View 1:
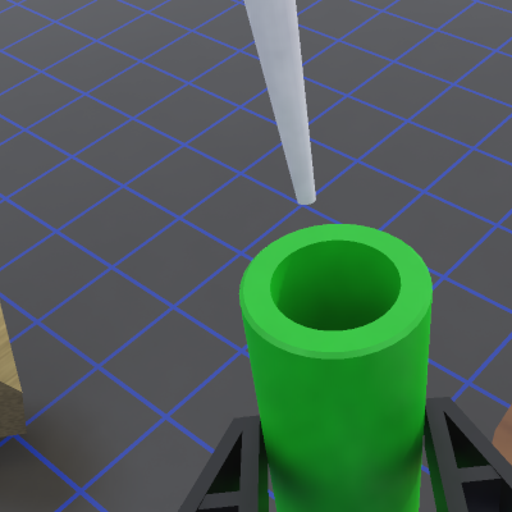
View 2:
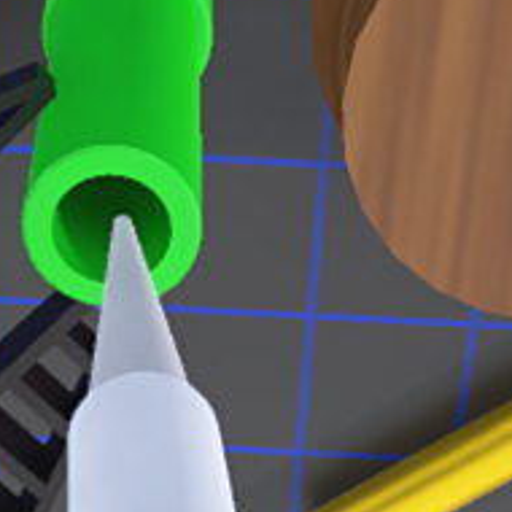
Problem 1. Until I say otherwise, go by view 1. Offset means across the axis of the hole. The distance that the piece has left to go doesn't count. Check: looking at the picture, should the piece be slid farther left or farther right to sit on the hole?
Farther right

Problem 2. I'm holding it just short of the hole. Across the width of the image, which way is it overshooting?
To the left.

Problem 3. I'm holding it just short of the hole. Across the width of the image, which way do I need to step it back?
To the right.

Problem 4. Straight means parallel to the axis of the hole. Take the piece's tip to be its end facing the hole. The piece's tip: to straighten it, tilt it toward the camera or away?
Away, by 9.6°.

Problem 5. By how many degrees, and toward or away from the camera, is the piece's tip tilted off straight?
9.6 degrees, toward the camera.

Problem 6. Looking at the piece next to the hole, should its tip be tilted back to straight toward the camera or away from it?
Its tip should be tilted back away from the camera.

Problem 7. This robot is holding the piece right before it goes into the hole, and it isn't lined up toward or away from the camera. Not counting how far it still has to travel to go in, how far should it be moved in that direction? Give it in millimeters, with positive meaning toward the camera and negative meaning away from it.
+4 mm

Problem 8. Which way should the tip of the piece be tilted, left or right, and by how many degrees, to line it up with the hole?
Left, 5.2 degrees

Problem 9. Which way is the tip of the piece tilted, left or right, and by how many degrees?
Right, 5.2 degrees

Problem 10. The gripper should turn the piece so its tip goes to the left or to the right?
So the tip goes to the left.
